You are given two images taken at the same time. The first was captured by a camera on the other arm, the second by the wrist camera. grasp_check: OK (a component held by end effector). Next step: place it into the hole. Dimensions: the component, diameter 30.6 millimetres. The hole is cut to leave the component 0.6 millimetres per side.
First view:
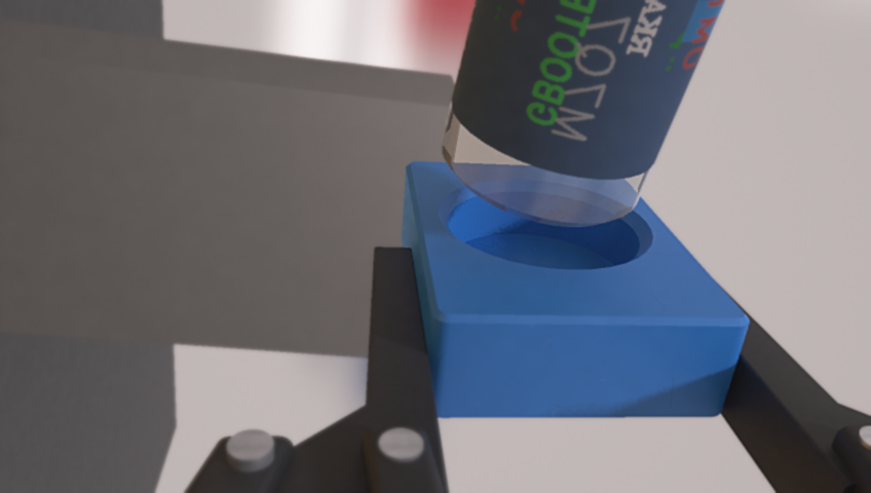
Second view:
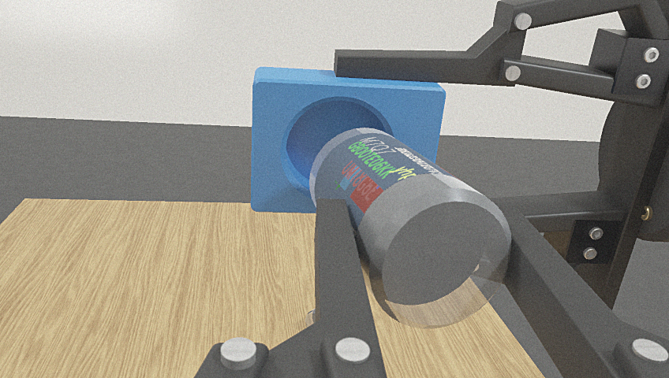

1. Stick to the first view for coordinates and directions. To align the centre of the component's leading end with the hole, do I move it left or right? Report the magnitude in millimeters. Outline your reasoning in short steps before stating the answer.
Leading end at (536, 176), hole at (544, 218)
Gap along the axis ≈ 9.5 mm
Pushed straight in, it lands at (527, 232)
Its miss has a component of 14.2 px left
Scale that way ≈ 6.23 px/mm
Offset = 14.2 / 6.23 = 2.3 mm
Answer: right, 2.3 mm
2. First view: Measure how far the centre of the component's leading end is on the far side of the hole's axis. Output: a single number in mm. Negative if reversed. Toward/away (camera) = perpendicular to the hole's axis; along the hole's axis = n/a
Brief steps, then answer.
The first view: leading end at (536, 176), hole at (544, 218)
The second view: leading end at (358, 177), hole at (338, 152)
Let g be the gap along the axis, d the offset away from the first view's camera, and s the offset to the right in the first view
s ≈ -2.3 mm
In the first view it looks 6.1 mm out along the axis: 0.92 g + 0.4 d = 6.1
In the second view it looks 4.0 mm across the axis (right is positive): -0.83 d + 0.57 s = 4.0
Solving: g = 9.4 mm, d = -6.4 mm
Answer: -6.4
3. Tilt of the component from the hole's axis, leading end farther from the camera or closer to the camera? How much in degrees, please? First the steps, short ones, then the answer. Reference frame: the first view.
If it were straight, the component would be seen about 70° from end-on
It's seen about 63° from end-on
Its back end leans 70 - 63 = 7° closer to the camera, so its leading end points farther from the camera
Answer: farther, 7 degrees
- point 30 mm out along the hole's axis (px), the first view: (573, 33)
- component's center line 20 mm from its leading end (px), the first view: (577, 52)
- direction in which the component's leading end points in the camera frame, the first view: [-0.21, 0.80, 0.56]
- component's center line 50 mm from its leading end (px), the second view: (426, 245)
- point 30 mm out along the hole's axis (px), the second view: (349, 194)
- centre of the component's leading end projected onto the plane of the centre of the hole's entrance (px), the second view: (355, 165)
